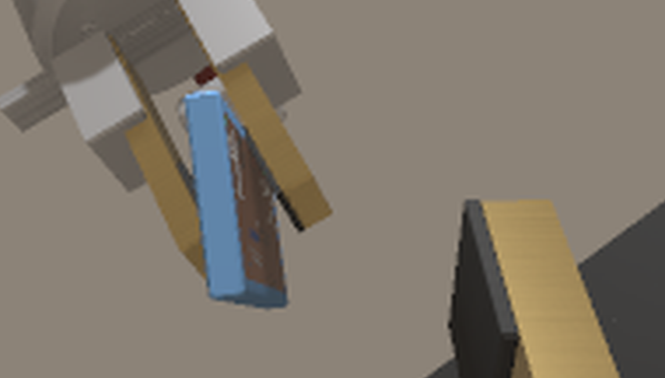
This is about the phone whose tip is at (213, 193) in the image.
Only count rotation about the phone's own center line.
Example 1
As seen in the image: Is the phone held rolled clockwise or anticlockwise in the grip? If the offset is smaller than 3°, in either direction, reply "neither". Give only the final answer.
clockwise
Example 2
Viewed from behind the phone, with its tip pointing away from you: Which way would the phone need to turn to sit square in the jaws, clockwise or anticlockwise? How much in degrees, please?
21.8° clockwise
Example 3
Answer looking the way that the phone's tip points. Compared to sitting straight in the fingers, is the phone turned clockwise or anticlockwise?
anticlockwise
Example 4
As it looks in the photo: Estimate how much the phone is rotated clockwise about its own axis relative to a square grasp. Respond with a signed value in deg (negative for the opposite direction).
21.8
